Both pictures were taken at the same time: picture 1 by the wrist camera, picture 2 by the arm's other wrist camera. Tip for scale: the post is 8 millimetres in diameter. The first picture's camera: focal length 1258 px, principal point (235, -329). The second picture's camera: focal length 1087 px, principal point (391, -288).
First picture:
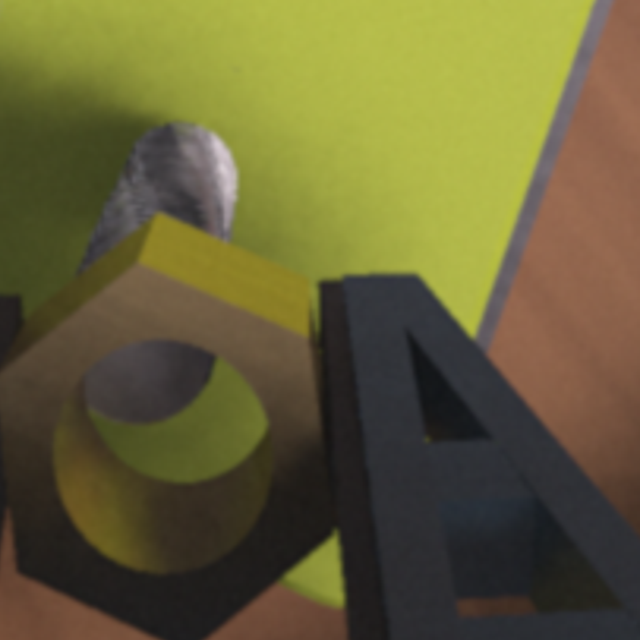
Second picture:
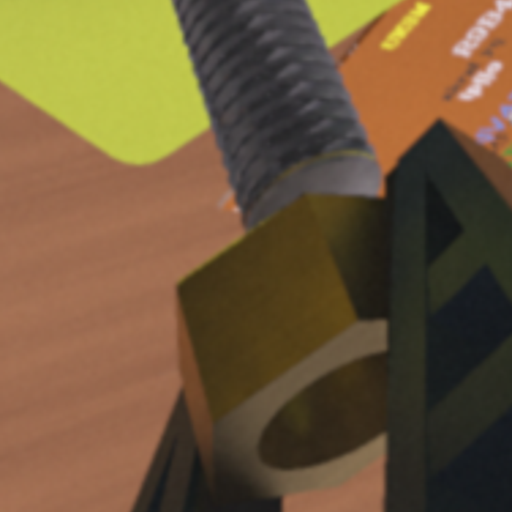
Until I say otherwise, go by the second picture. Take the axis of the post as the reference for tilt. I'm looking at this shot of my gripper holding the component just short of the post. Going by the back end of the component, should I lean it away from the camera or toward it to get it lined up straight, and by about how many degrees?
Away from the camera, 2°
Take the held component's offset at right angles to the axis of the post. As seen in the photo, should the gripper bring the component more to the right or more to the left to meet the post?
It should bring it more to the right.
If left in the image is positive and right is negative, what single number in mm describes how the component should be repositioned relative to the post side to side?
-2.1 mm
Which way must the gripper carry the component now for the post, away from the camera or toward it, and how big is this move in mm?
Toward the camera, 0.9 mm.
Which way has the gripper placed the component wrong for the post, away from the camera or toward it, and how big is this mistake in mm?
Away from the camera, 0.9 mm.
